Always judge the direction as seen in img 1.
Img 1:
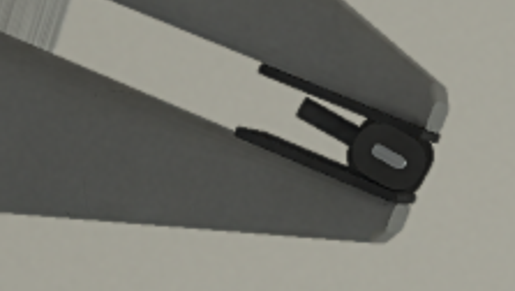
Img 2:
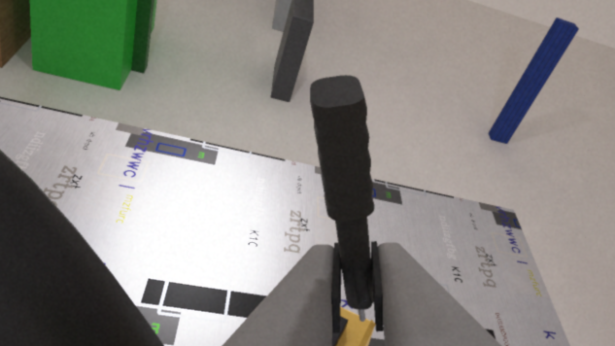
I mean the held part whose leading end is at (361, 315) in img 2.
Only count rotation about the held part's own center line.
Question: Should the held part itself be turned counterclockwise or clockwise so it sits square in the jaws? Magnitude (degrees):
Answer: counterclockwise, 8 degrees
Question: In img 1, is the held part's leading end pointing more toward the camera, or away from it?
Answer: toward
